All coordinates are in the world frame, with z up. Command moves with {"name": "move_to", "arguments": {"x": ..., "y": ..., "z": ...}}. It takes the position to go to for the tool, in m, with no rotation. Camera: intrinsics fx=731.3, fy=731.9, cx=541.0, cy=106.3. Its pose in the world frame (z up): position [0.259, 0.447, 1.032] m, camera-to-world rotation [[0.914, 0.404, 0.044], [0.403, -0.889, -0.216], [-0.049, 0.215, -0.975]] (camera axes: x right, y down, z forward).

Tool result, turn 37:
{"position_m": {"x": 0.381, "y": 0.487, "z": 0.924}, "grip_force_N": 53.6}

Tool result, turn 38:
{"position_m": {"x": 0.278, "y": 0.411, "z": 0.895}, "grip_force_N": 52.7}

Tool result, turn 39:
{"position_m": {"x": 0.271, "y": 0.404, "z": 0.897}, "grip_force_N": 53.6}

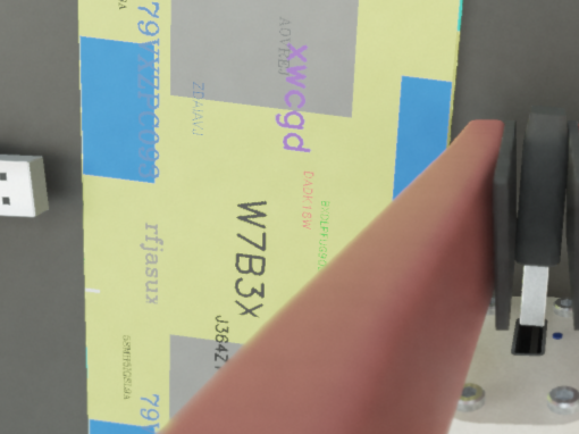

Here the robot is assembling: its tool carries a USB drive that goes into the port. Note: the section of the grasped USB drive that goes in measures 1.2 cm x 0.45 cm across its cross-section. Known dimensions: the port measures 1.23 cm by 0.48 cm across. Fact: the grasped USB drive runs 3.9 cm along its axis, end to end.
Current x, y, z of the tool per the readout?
{"x": 0.271, "y": 0.404, "z": 0.897}
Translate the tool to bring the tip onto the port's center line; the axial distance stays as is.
{"name": "move_to", "arguments": {"x": 0.271, "y": 0.404, "z": 0.899}}
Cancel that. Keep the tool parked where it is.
{"name": "move_to", "arguments": {"x": 0.271, "y": 0.404, "z": 0.897}}
